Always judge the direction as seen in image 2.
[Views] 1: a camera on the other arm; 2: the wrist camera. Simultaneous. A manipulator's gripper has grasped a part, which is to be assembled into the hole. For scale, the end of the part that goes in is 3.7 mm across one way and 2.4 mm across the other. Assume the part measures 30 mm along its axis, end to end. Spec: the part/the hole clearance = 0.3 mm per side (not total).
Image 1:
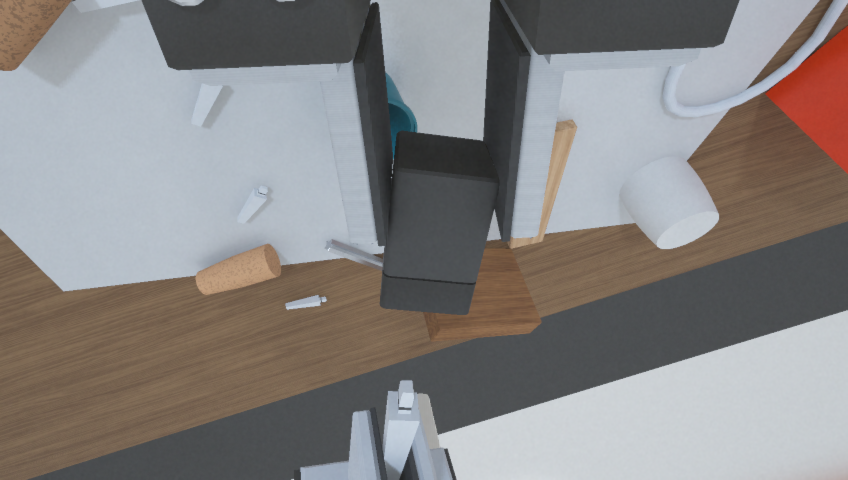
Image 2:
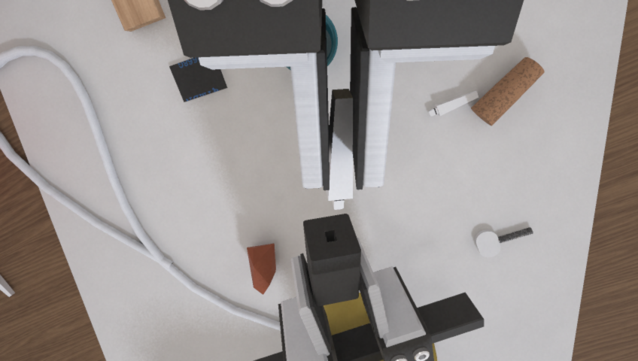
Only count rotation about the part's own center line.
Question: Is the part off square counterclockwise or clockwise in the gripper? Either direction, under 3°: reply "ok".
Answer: Counterclockwise
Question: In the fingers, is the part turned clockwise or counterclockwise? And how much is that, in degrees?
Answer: Counterclockwise, 9°
